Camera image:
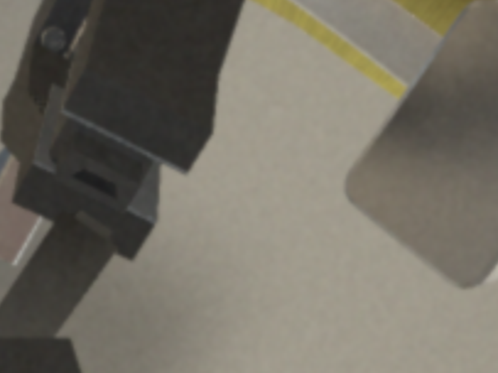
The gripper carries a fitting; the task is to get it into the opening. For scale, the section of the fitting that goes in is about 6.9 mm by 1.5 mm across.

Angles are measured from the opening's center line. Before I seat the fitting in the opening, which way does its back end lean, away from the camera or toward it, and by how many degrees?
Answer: Toward the camera, by 4 degrees.

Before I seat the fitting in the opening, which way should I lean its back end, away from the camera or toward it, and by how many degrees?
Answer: Away from the camera, by 4 degrees.

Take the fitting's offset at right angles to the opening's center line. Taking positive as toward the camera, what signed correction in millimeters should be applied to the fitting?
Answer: -9.8 mm

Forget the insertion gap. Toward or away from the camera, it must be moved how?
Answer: Away from the camera

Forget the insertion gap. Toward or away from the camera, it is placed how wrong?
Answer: Too much toward the camera

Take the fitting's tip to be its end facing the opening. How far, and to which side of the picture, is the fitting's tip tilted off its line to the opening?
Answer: 11° to the right
